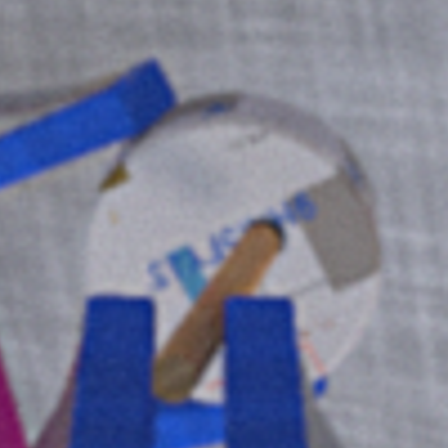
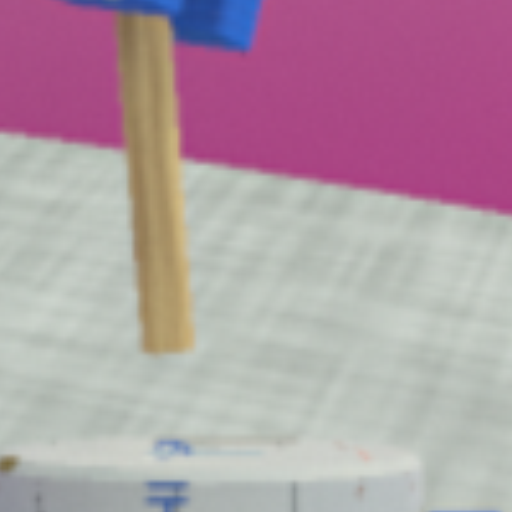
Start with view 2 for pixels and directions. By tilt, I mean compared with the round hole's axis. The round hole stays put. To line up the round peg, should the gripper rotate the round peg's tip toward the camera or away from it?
Rotate the tip 7.4° toward the camera.
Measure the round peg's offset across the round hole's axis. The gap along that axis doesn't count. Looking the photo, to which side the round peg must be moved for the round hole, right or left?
Right
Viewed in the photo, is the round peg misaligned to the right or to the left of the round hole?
Left
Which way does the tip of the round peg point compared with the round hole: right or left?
Right
